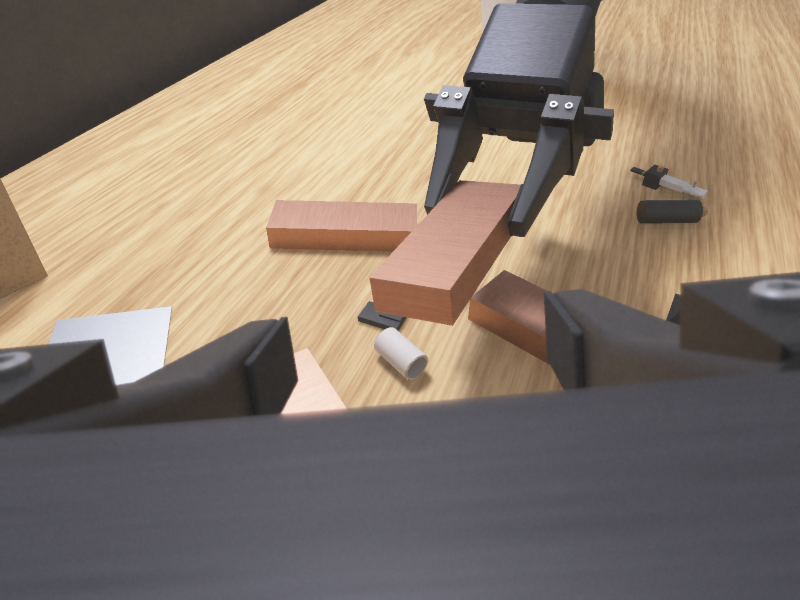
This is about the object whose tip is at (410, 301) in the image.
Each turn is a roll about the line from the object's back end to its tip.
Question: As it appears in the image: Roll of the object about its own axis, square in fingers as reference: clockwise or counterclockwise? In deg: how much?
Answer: counterclockwise, 4 degrees
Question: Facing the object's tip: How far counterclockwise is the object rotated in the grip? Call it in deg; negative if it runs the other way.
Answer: 4
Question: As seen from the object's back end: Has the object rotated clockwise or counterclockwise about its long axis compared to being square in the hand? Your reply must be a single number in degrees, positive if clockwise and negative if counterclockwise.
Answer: 4
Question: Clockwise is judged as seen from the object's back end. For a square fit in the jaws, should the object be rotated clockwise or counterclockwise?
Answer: counterclockwise
